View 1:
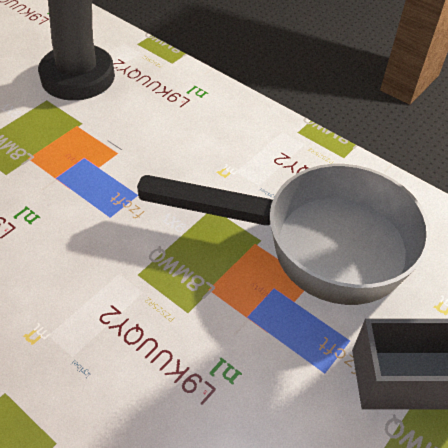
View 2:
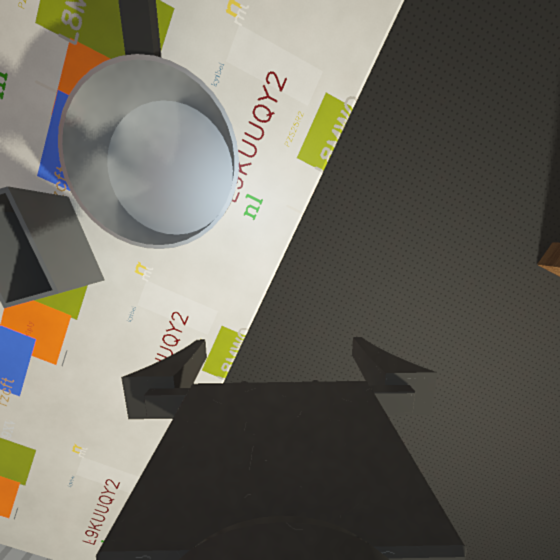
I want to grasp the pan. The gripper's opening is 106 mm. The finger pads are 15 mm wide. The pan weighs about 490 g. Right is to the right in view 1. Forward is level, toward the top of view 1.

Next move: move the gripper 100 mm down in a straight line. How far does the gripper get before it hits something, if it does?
About 96 mm
